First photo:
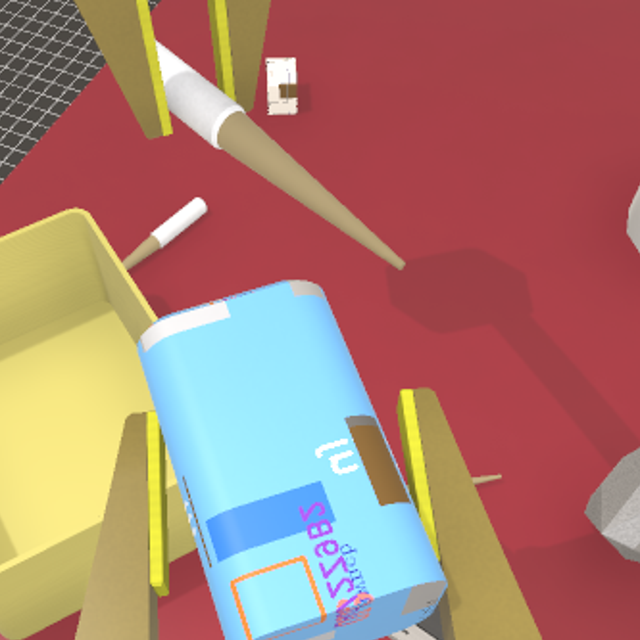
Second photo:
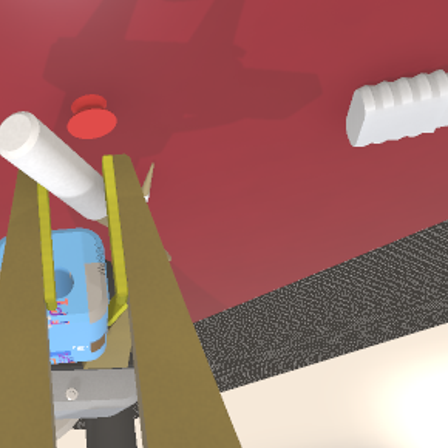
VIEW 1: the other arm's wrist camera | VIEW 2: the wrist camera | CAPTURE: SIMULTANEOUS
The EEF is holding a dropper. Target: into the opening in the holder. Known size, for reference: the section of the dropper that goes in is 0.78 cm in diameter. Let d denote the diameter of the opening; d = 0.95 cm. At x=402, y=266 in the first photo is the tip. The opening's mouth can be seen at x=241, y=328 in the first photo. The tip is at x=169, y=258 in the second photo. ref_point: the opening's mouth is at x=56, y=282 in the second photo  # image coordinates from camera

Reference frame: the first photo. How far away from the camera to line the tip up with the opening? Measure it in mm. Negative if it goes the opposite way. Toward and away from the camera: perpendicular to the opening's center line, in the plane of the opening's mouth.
-10.2

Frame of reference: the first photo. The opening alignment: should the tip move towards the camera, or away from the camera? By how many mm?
Towards, 10.2 mm

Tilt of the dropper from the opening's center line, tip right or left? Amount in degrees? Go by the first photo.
Right, 24.1°

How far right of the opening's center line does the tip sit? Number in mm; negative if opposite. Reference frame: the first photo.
+29.4

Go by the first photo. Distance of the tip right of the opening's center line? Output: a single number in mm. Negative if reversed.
+29.4
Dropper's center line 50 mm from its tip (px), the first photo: x=215, y=117
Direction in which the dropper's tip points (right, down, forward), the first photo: [0.68, 0.67, -0.31]
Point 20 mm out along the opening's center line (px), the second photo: x=52, y=257
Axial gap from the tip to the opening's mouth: 4.5 mm
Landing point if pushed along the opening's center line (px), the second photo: x=167, y=264
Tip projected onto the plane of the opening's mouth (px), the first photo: x=411, y=286
